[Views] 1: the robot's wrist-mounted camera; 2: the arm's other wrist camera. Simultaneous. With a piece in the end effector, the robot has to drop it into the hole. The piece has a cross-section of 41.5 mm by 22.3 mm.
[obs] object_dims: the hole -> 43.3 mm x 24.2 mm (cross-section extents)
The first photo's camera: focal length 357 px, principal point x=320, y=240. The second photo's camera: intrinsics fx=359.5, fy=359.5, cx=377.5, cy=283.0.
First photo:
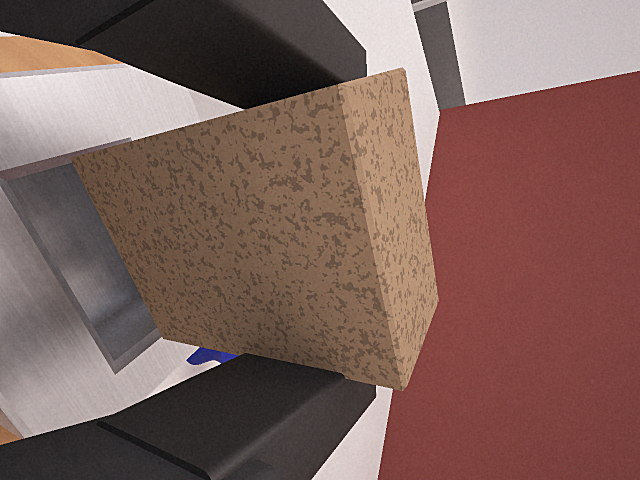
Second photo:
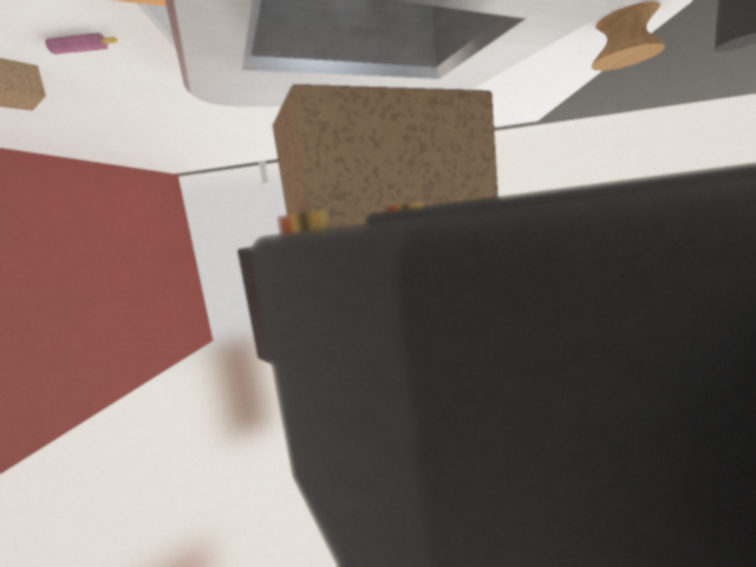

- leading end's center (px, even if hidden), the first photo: x=163, y=234
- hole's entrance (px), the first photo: x=123, y=253
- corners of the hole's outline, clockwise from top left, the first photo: x=10, y=180, x=127, y=147, x=196, y=301, x=118, y=362
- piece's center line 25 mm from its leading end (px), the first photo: x=245, y=231
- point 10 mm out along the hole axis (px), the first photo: x=149, y=253
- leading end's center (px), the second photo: x=378, y=105
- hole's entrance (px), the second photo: x=376, y=45
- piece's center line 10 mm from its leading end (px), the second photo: x=384, y=155
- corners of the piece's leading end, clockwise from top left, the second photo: x=293, y=83, x=488, y=89, x=432, y=119, x=274, y=121
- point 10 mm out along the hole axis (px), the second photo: x=382, y=102
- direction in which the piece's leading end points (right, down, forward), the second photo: [-0.12, -0.98, -0.18]
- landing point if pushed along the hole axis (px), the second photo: x=373, y=59
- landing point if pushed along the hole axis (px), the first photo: x=140, y=235
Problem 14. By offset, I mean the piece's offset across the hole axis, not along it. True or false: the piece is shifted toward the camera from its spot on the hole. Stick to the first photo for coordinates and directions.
False
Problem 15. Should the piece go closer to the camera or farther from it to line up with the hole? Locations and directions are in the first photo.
Closer
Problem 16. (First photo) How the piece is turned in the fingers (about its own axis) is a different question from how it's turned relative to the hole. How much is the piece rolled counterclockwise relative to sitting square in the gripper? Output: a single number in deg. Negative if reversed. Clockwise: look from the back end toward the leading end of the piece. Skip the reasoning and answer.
23.9
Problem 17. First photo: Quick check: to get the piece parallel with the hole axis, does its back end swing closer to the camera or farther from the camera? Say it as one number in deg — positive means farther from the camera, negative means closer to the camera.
0.4
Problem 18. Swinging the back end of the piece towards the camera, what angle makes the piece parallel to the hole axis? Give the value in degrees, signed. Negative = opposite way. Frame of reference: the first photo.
-0.4
